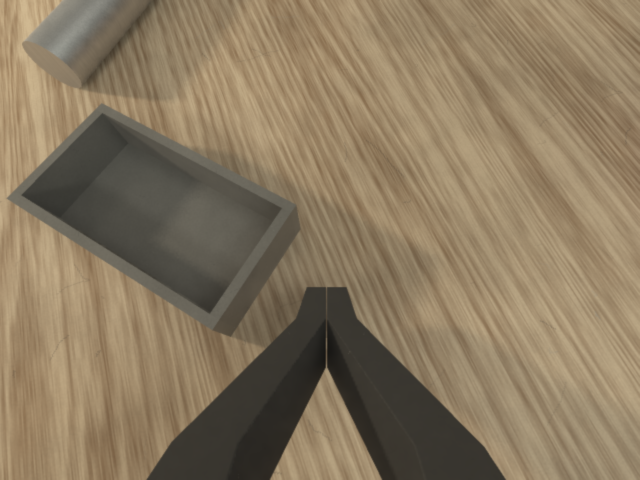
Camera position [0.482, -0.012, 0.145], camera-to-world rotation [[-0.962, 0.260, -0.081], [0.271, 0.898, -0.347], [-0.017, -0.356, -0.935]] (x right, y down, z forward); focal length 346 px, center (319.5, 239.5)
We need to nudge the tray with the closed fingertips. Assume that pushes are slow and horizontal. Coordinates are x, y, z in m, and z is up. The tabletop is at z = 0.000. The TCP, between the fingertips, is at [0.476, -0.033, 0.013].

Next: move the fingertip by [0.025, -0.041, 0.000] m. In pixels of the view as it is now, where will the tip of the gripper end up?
[240, 229]

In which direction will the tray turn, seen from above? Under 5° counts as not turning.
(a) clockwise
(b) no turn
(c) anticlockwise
c

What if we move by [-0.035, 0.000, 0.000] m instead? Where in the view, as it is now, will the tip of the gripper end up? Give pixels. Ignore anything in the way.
[413, 282]
